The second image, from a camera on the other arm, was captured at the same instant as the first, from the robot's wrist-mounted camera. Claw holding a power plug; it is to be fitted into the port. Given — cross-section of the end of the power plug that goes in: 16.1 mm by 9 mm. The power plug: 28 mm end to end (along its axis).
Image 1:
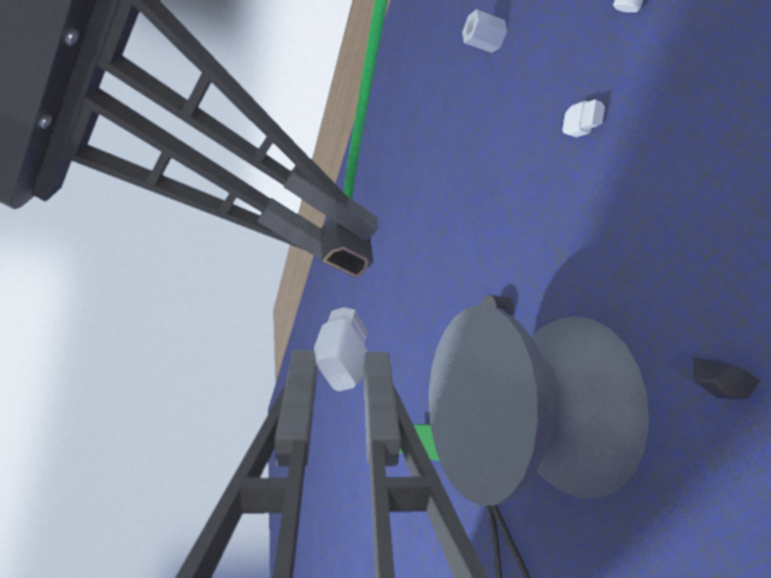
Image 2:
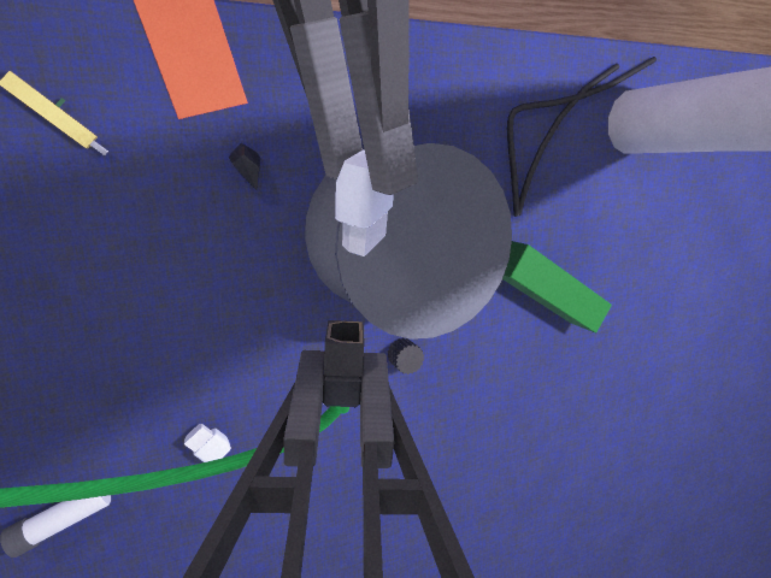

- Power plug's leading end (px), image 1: (351, 323)
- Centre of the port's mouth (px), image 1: (347, 261)
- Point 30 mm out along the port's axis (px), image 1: (351, 314)
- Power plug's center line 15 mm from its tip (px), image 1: (343, 348)
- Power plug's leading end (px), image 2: (362, 242)
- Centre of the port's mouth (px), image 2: (345, 331)
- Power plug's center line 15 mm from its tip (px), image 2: (365, 199)
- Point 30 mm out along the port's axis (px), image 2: (349, 244)
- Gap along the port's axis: 30.1 mm
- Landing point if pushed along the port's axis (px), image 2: (357, 328)
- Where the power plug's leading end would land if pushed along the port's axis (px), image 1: (348, 270)

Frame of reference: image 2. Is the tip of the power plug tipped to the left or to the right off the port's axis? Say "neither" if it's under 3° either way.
neither

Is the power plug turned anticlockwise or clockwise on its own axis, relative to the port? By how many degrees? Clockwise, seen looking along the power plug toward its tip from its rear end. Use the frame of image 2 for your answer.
26.2° clockwise

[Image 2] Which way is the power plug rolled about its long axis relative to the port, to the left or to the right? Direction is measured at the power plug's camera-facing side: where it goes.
Left

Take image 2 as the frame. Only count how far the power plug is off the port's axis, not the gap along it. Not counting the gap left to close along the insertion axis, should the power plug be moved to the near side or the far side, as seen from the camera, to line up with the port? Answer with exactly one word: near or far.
near

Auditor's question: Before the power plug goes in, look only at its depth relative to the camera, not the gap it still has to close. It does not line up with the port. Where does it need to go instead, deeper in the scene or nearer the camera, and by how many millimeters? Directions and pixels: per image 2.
Nearer the camera, 3.2 mm

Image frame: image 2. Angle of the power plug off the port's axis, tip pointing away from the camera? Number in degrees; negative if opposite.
17.1

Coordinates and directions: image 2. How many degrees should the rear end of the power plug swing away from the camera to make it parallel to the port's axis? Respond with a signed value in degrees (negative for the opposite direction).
17.1

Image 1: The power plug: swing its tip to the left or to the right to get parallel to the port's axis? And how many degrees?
13.2° left

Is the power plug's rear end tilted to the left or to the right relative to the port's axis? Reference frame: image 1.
Left
